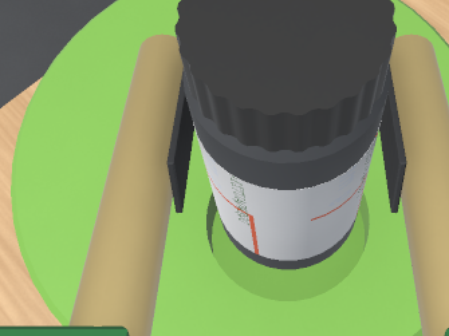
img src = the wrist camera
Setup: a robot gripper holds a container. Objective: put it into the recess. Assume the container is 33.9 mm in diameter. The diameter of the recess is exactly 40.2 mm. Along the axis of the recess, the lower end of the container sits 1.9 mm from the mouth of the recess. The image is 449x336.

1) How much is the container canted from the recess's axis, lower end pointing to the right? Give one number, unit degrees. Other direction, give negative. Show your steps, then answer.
Lower end at [288, 202]
50 mm back along its center line: [287, 107]
If it were straight, that would be at [285, 108]
The difference has a component of 1.2 px to the right
At about 5.5 px/mm, that's 1.2 / 5.5 = 0.2 mm
Its upper end leans asin(0.2 / 50) = 0° that way
Answer: 0
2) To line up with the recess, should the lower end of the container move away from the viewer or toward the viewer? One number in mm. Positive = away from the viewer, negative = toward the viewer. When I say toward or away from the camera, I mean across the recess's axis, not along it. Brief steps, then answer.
Lower end at [288, 202], recess at [287, 217]
Gap along the axis ≈ 1.9 mm
Pushed straight in, it lands at [288, 205]
Its miss has a component of 12.1 px away from the viewer
Scale that way ≈ 3.89 px/mm
Offset = 12.1 / 3.89 = 3.1 mm
Answer: -3.1
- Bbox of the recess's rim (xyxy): [206, 143, 369, 301]
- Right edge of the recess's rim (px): [369, 215]
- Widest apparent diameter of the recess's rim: 163 px
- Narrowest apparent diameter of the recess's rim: 157 px
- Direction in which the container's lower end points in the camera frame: [0.01, 0.51, 0.86]
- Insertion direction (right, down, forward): [0.01, 0.50, 0.86]
